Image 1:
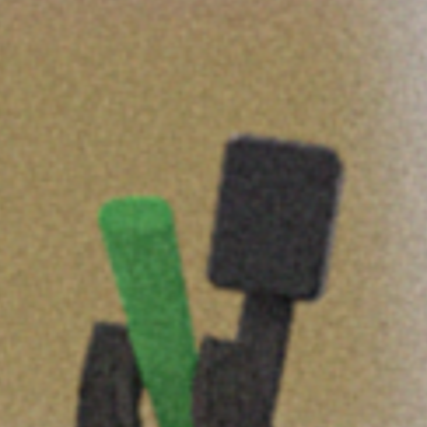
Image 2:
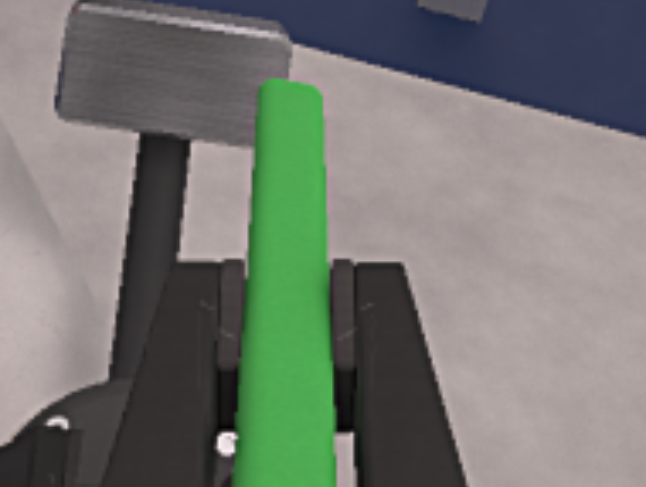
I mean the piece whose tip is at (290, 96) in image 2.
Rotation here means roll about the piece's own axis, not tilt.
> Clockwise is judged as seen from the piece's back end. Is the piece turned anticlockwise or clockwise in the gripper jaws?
clockwise
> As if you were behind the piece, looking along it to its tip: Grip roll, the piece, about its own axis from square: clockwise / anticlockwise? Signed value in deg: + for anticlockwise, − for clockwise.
-11
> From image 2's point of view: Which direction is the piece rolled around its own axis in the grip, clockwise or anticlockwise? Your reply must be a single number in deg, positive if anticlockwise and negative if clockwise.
-11
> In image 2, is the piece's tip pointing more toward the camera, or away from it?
away
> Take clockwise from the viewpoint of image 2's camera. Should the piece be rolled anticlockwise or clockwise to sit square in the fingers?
anticlockwise
